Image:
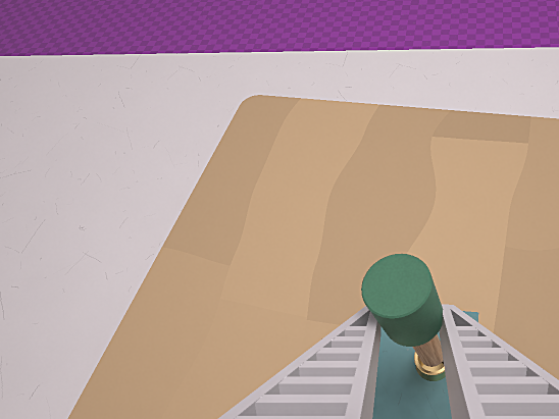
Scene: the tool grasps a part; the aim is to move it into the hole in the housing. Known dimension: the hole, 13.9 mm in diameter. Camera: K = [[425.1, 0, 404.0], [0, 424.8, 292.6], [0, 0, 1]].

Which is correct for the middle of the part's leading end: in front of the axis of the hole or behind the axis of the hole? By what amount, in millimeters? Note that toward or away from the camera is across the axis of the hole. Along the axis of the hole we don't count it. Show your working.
Bottom at (432, 354), hole at (432, 356)
Gap along the axis ≈ 12.7 mm
Pushed straight in, it lands at (432, 363)
Its miss has a component of 6.8 px toward the viewer
Scale that way ≈ 2.1 px/mm
Offset = 6.8 / 2.1 = 3.2 mm
So: In front, 3.2 mm
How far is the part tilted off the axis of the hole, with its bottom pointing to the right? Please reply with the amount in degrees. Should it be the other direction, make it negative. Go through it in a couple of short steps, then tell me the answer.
Bottom at (432, 354)
50 mm back along its center line: (407, 306)
If it were straight, that would be at (428, 304)
The difference has a component of 21.3 px to the left
At about 3.06 px/mm, that's 21.3 / 3.06 = 7.0 mm
Its rear end leans asin(7.0 / 50) = 8° that way, so its bottom points to the right
So: 8
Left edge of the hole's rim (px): (417, 357)
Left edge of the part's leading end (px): (419, 355)
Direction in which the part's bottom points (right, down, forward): [0.22, 0.44, 0.87]
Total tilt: 8°
